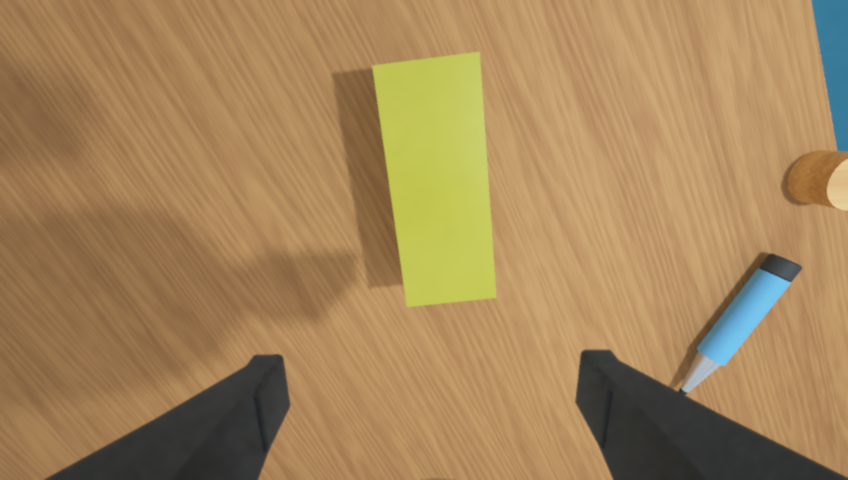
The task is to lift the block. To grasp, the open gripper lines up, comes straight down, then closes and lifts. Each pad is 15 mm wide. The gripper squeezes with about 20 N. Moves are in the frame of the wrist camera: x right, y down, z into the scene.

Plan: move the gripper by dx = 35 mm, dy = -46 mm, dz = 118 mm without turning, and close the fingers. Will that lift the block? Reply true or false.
false
